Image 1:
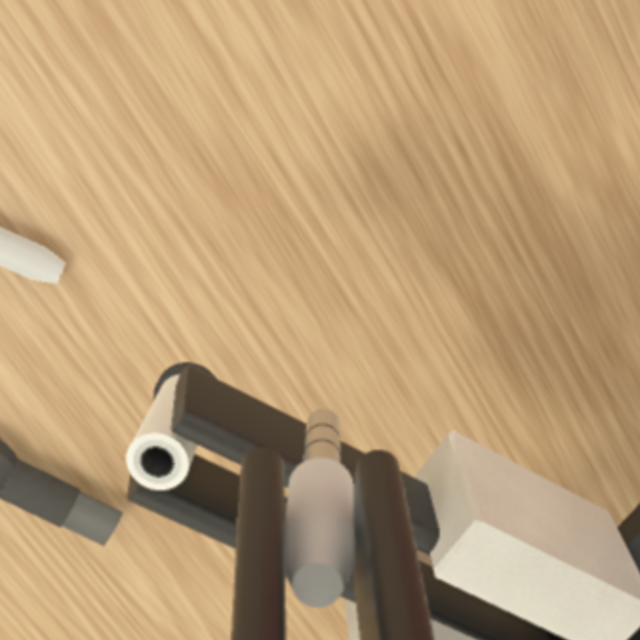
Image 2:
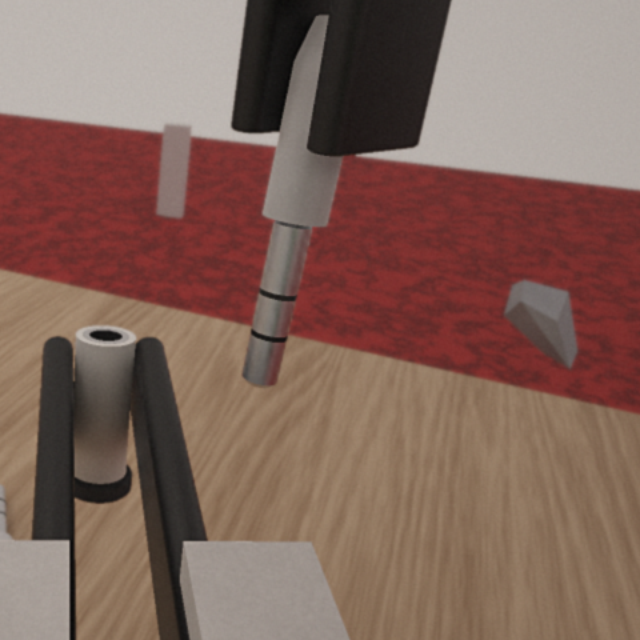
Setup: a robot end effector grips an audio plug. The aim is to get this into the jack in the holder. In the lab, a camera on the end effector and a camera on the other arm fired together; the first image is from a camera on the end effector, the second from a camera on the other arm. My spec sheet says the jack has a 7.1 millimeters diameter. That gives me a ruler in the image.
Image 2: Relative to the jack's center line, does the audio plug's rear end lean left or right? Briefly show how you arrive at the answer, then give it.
Tip at (258, 383)
30 mm back along its center line: (294, 219)
If it were straight, that would be at (278, 217)
The difference has a component of 15.9 px right
At about 6.15 px/mm, that's 15.9 / 6.15 = 2.6 mm
Its rear end leans asin(2.6 / 30) = 5° that way, so its tip points left
So: right

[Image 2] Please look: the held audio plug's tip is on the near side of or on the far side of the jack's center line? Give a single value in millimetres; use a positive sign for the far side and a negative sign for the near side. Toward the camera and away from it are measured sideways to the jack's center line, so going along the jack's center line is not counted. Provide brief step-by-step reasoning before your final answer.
Image 2: tip at (258, 383), jack at (105, 335)
Image 1: tip at (323, 422), jack at (157, 461)
Let g be the gap along the axis, d the offset away from image 2's camera, and s the offset to the right in image 2
s ≈ 29.7 mm
In image 2 it looks -6.6 mm out along the axis: 0.94 g + 0.33 d - 0.03 s = -6.6
In image 1 it looks 25.6 mm across the axis (right is positive): -0.96 d + 0.29 s = 25.6
Solving: g = 0.1 mm, d = -17.7 mm
So: -17.7

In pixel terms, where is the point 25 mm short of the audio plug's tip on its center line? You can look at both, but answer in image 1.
(321, 475)

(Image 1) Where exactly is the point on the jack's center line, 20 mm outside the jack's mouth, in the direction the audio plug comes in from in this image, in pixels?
(134, 511)

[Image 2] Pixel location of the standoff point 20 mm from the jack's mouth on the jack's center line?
(111, 242)

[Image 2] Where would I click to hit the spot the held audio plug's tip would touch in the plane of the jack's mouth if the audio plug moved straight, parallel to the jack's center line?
(258, 384)

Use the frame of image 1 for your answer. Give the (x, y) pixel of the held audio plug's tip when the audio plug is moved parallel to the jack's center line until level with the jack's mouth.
(323, 421)

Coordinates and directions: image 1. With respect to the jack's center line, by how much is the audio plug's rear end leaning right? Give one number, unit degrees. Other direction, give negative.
2

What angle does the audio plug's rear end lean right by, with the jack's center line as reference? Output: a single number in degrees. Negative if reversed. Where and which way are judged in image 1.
2
